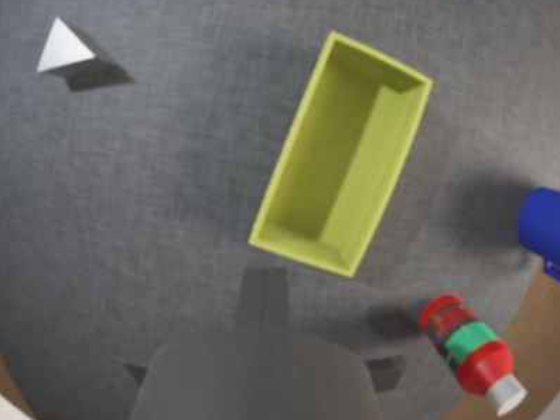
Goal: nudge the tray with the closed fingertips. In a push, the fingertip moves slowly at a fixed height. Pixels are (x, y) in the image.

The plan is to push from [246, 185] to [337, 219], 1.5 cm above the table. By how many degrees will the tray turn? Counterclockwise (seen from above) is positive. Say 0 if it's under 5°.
40
